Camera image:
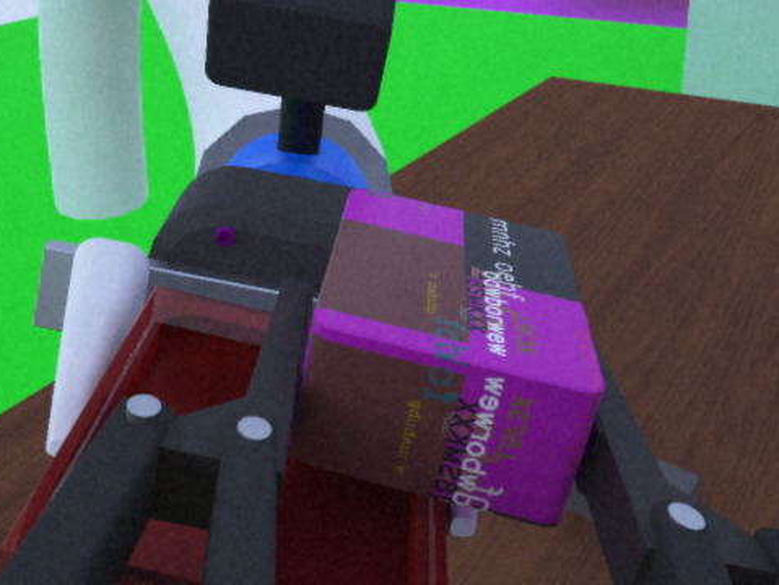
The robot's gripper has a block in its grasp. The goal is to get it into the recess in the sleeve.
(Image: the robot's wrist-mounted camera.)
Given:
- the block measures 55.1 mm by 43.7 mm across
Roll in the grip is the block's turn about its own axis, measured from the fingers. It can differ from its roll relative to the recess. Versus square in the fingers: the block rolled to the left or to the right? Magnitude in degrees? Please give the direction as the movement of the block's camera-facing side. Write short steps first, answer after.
Across its leading end, its midline runs from (310, 361) to (545, 421)
Square in the fingers, that would run from (309, 367) to (544, 414)
So it's rolled about 5° to the left
=> Left, 5°
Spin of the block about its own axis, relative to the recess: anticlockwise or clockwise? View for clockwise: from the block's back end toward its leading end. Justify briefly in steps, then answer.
Across its leading end, its midline runs from (310, 361) to (545, 421)
Matched to the recess, that would run from (309, 363) to (545, 419)
So it's rolled about 2° clockwise
=> Clockwise
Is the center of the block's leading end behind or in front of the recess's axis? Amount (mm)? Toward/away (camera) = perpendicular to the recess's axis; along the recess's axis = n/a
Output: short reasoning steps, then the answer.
Leading end at (425, 391), recess at (267, 427)
Gap along the axis ≈ 1.8 mm
Pushed straight in, it lands at (423, 399)
Its miss has a component of 69.4 px away from the viewer
Scale that way ≈ 3.54 px/mm
Offset = 69.4 / 3.54 = 19.6 mm
=> Behind, 19.6 mm
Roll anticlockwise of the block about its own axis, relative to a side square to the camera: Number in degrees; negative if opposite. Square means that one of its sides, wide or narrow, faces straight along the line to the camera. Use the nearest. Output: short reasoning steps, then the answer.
Across its leading end, its midline runs from (310, 361) to (545, 421)
Square to the camera, that would run from (312, 354) to (546, 429)
So it's rolled about 7° anticlockwise
=> +7
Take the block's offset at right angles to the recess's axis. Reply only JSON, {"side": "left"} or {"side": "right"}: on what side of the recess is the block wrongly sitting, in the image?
{"side": "right"}
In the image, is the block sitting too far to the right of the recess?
Yes
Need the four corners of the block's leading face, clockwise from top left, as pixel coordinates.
(329, 290), (532, 339), (563, 534), (283, 459)
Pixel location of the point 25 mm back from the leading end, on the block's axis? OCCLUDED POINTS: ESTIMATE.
(456, 271)
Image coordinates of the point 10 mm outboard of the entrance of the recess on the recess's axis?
(276, 377)
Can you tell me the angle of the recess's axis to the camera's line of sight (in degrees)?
52°
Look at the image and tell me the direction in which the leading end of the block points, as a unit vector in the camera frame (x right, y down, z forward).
[-0.17, 0.94, 0.31]
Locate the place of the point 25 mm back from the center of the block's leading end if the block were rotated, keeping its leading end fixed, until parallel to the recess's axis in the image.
(456, 271)
